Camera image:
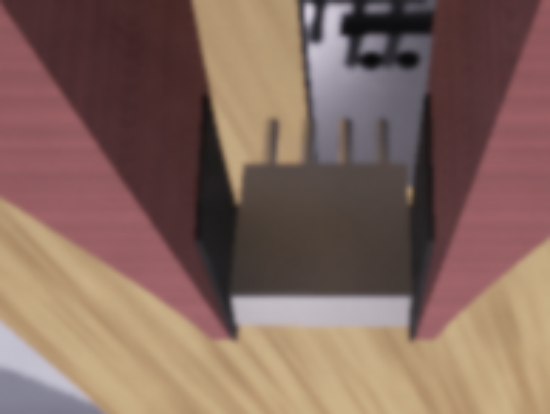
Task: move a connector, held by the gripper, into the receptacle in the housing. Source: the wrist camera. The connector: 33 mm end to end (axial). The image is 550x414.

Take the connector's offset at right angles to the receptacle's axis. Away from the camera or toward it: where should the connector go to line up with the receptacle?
Toward it
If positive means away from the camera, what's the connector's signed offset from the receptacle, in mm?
+4.9 mm
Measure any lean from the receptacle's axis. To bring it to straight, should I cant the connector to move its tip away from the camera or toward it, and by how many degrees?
Tip toward the camera, 3°
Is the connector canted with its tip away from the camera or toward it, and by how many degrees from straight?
Tip away from the camera, 3°
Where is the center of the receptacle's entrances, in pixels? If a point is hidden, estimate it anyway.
[426, 59]
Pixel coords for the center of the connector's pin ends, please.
[327, 123]
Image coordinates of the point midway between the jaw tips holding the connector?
[324, 282]
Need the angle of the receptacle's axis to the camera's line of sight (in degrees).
42
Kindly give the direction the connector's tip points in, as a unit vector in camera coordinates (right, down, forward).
[0.01, -0.81, 0.58]
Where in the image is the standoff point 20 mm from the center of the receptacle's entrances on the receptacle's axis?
[433, 169]
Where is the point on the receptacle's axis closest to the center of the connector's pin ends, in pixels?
[428, 93]
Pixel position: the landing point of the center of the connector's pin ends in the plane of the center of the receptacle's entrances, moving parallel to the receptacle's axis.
[327, 89]
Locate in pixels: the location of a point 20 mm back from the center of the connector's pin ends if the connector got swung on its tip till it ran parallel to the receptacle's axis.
[325, 237]
